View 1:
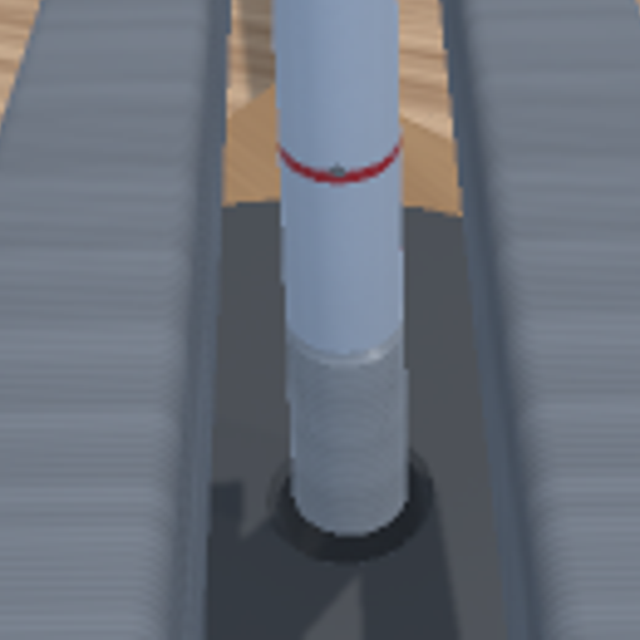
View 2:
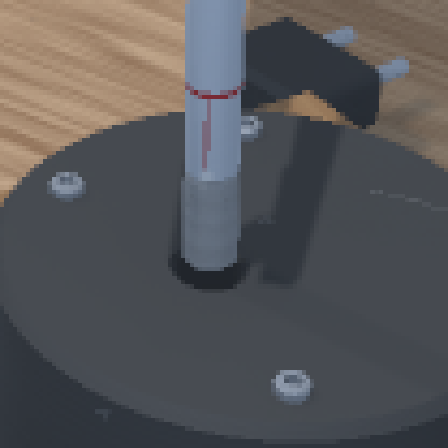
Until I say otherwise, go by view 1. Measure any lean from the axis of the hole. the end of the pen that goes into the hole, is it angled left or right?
left

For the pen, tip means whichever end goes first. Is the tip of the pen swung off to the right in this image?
No.

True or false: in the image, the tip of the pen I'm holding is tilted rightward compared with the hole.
False

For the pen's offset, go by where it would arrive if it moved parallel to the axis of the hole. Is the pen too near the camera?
Yes
